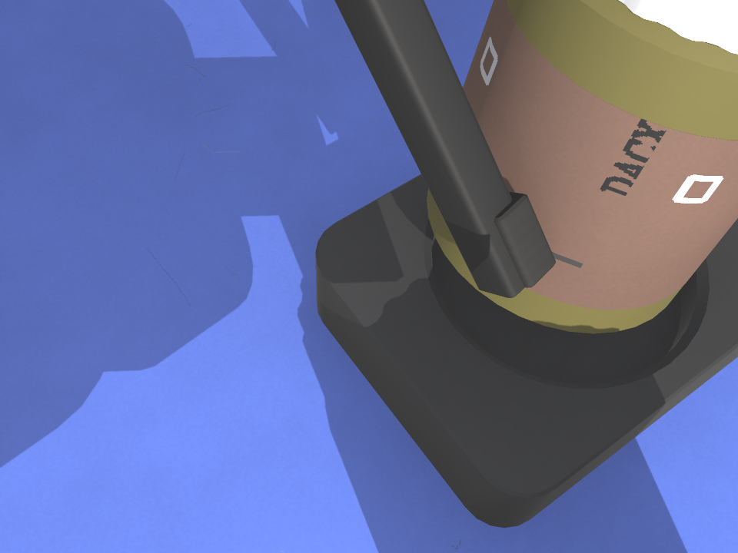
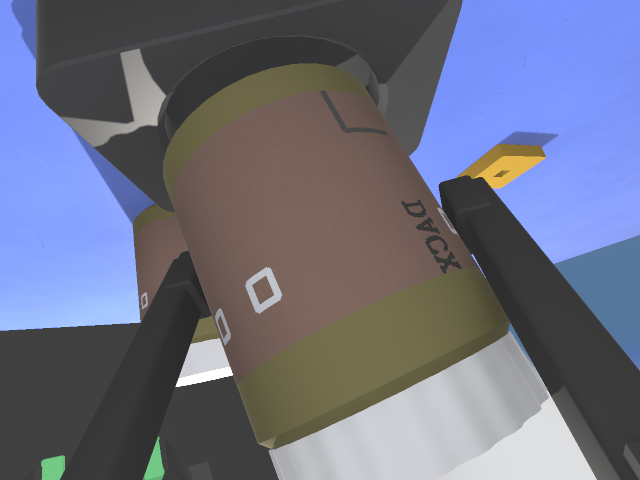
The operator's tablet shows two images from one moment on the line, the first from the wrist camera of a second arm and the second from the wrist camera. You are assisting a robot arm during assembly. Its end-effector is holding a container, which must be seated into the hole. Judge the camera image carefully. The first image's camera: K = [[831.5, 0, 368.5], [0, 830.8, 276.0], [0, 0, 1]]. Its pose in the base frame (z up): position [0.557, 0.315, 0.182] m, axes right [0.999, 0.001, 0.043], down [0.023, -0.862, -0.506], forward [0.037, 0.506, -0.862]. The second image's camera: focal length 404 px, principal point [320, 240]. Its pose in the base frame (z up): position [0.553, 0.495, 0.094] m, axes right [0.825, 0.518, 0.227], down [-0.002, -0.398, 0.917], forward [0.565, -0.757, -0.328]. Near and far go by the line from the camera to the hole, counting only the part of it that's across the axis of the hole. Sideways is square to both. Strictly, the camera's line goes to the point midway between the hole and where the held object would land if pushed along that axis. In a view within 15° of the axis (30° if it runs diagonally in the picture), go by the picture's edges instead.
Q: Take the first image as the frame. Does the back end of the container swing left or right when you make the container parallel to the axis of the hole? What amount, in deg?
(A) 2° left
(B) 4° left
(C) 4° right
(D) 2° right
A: B

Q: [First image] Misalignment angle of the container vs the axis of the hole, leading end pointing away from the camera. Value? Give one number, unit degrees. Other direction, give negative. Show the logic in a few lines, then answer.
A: If it were straight, the container would be seen about 37° from end-on
It's seen about 48° from end-on
Its back end leans 48 - 37 = 11° farther from the camera, so its leading end points closer to the camera
So: -11
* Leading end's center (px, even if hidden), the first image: [552, 229]
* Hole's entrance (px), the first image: [566, 256]
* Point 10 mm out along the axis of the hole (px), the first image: [577, 232]
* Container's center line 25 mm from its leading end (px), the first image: [598, 145]
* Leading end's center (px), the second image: [271, 148]
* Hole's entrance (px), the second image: [278, 129]
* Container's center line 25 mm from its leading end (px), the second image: [309, 225]
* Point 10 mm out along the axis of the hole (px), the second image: [285, 159]
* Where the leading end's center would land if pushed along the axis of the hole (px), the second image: [265, 122]
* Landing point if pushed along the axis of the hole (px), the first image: [544, 249]
